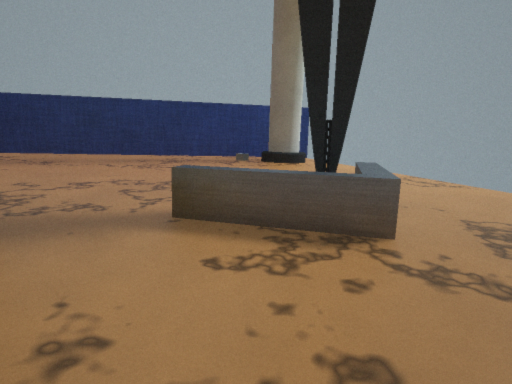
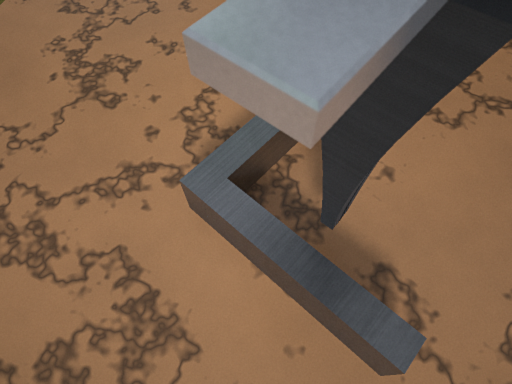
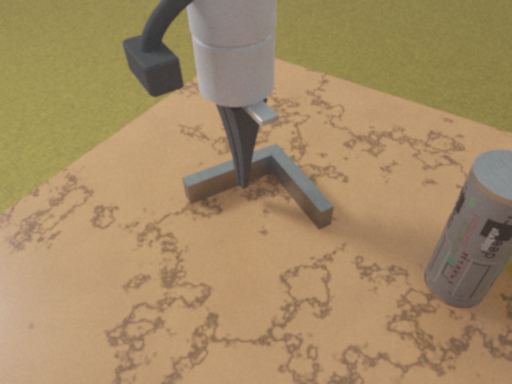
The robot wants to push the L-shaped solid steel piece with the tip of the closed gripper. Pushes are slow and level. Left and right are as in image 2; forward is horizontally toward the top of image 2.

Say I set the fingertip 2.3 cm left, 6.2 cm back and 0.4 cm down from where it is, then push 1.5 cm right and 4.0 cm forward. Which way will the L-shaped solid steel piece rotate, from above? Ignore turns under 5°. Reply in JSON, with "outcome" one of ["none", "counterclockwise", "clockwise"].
{"outcome": "counterclockwise"}
